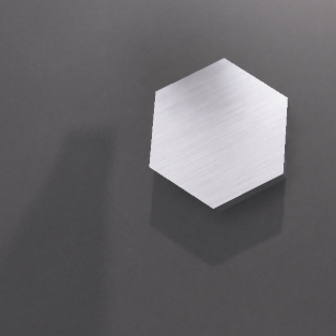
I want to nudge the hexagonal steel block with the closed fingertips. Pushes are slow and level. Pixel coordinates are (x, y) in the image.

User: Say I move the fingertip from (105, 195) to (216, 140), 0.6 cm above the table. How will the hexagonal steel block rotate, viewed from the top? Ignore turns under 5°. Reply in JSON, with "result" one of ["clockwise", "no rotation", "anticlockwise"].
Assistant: {"result": "no rotation"}
